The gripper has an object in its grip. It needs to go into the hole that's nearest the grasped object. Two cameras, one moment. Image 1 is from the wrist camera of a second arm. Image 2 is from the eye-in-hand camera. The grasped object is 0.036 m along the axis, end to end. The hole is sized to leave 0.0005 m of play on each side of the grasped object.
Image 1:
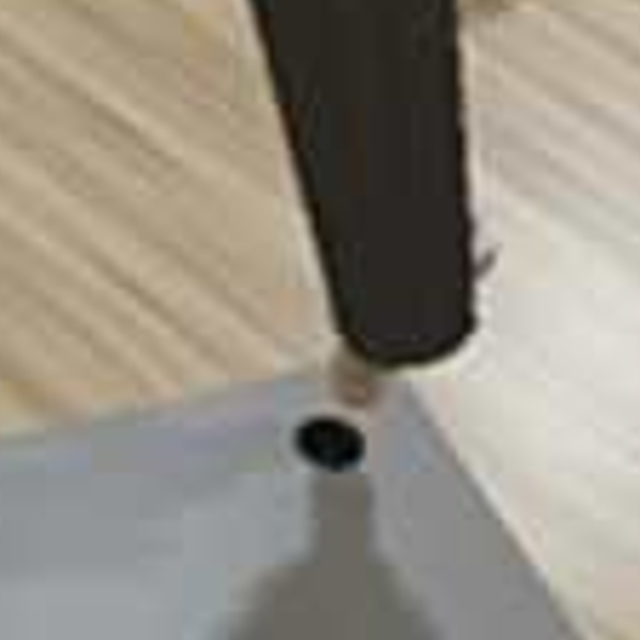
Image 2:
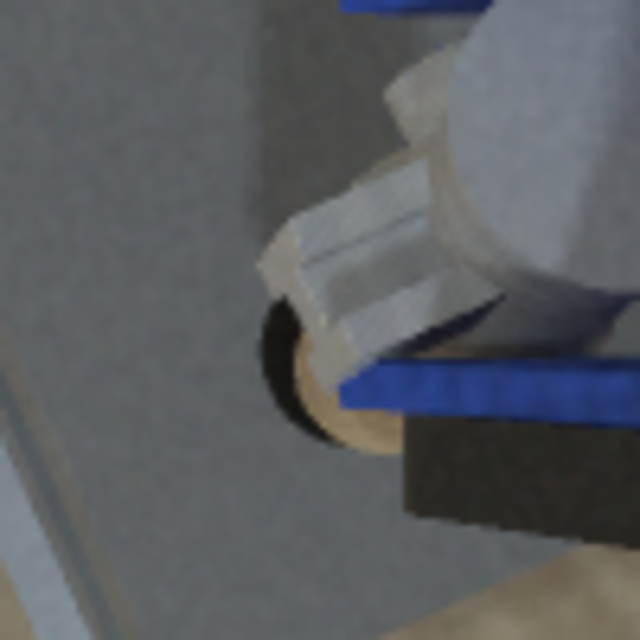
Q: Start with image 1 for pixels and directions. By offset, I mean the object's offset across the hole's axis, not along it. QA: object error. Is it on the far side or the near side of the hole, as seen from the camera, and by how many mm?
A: Far side, 1.0 mm
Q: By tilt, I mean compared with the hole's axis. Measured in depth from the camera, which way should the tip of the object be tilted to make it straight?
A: Toward the camera
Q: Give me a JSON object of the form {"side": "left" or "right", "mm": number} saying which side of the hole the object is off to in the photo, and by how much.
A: {"side": "right", "mm": 1.2}
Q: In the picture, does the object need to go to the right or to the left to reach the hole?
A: It needs to go to the left.
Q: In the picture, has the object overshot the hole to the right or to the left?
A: It has overshot to the right.
